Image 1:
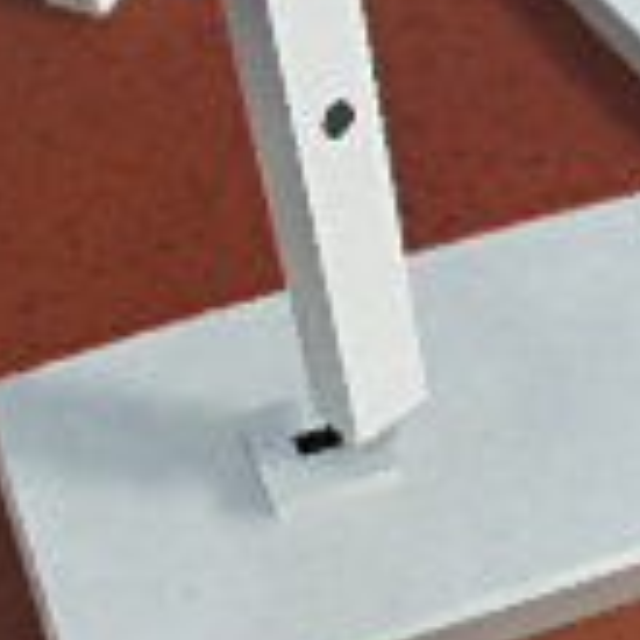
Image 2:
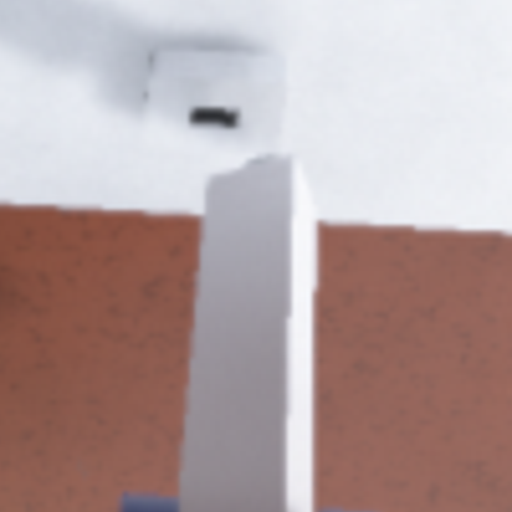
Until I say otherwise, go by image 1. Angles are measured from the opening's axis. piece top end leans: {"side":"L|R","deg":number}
{"side":"L","deg":8}
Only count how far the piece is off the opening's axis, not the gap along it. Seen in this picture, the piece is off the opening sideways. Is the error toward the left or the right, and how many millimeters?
Toward the right, 5.6 mm
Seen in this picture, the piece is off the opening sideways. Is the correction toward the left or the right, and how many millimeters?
Toward the left, 5.6 mm
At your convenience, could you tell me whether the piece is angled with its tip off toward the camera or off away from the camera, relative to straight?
Toward
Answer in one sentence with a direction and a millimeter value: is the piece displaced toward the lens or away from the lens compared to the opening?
It is displaced 2.1 mm toward the lens.
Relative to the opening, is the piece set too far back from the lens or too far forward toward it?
Too far forward toward the lens, 2.1 mm.
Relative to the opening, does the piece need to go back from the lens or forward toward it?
Back from the lens, 2.1 mm.
